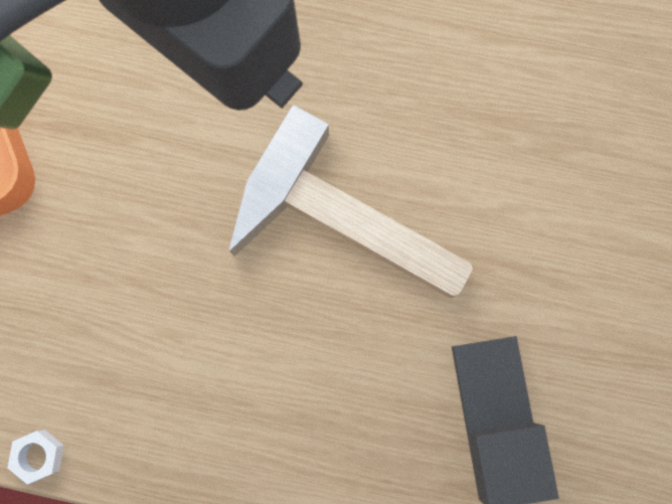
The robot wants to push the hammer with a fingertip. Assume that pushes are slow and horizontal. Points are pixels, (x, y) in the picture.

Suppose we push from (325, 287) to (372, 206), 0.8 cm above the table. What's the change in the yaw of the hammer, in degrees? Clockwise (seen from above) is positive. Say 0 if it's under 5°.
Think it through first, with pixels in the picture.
In the picture, it goes mostly up.
The center of mass is at (287, 177).
The push's line passes right of the center of mass.
Pushing up, right of the center of mass, turns it counterclockwise.
Answer: -24
